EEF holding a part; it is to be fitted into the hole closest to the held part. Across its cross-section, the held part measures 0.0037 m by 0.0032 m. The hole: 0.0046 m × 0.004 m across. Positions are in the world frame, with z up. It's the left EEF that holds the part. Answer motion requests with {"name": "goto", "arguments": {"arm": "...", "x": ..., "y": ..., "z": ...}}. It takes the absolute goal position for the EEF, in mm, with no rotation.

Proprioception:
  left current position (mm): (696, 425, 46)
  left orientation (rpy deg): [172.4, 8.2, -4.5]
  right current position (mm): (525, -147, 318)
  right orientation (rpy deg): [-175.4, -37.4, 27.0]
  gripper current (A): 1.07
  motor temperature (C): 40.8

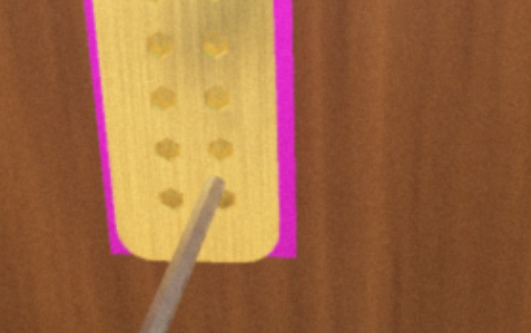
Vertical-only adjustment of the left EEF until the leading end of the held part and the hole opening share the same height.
{"name": "goto", "arguments": {"arm": "left", "x": 696, "y": 425, "z": 35}}
